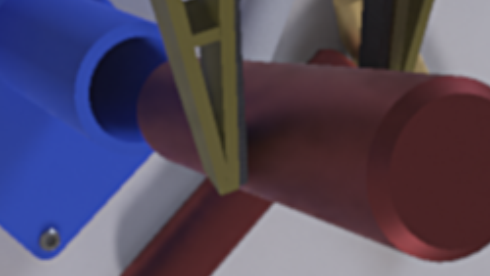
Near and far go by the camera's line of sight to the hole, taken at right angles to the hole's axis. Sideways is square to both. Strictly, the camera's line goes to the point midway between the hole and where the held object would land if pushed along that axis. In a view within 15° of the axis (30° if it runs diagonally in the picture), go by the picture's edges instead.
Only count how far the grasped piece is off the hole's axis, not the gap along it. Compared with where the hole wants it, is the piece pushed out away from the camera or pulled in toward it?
Pushed out

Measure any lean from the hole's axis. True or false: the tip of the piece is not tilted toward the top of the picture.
True

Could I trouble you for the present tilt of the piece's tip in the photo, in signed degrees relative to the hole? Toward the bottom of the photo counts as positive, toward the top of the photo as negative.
+4.2°

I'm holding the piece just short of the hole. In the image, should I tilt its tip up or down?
Up

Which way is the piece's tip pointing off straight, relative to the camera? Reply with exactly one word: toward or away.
away

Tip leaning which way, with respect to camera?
Away from the camera.

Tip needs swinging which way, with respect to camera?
Toward the camera.
